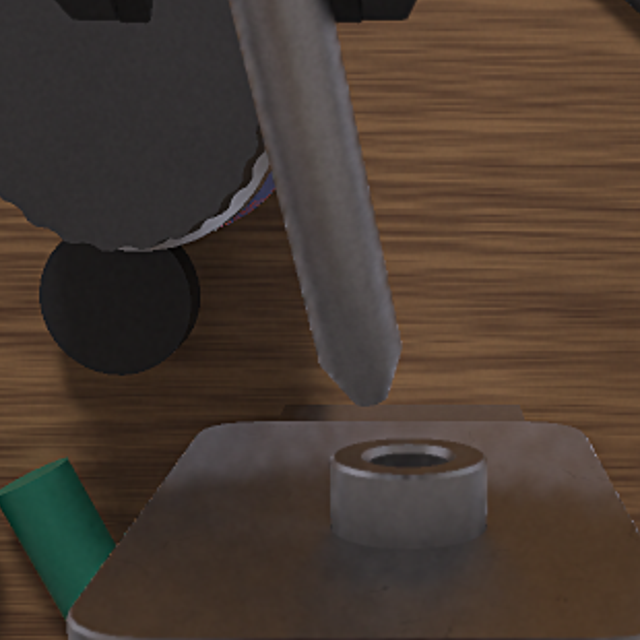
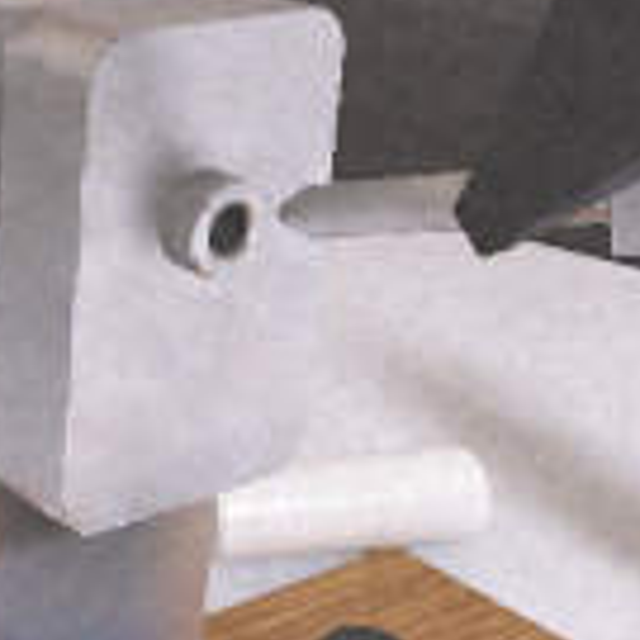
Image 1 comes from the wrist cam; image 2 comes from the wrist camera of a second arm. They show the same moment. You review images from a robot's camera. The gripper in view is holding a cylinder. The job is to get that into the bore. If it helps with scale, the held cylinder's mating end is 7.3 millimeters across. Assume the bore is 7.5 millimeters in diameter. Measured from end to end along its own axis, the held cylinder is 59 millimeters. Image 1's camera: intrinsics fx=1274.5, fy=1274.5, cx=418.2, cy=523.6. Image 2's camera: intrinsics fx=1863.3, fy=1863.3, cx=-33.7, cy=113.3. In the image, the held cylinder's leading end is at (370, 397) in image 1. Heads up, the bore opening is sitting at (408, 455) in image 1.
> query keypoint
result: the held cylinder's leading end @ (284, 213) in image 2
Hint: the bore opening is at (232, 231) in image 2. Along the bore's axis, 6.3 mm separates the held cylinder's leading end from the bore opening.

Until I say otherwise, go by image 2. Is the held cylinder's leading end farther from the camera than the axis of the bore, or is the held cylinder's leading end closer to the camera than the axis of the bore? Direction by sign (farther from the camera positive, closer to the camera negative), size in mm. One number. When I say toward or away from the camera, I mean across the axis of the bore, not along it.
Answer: +1

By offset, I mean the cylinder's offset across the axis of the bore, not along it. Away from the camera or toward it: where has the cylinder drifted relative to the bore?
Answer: Away from it

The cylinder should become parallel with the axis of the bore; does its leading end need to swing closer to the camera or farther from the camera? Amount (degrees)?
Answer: 2° farther

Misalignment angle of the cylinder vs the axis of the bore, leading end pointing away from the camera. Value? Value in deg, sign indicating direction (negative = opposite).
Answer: -2

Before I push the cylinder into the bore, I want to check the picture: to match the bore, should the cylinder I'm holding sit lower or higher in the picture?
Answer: lower

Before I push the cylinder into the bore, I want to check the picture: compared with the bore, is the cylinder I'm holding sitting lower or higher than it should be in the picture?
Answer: higher

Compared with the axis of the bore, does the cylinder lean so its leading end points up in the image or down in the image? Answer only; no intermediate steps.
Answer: Down

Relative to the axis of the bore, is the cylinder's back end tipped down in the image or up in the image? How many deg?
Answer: 21° up
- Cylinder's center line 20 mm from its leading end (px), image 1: (321, 181)
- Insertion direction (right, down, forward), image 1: [0.00, 0.96, 0.29]
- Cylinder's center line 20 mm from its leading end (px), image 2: (412, 205)
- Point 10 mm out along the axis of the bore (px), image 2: (284, 253)
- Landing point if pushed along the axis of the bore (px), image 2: (251, 200)
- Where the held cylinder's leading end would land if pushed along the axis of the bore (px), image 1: (371, 466)

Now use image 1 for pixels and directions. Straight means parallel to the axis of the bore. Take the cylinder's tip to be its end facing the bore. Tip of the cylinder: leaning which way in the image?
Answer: Right

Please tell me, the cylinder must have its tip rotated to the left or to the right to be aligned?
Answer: To the left.
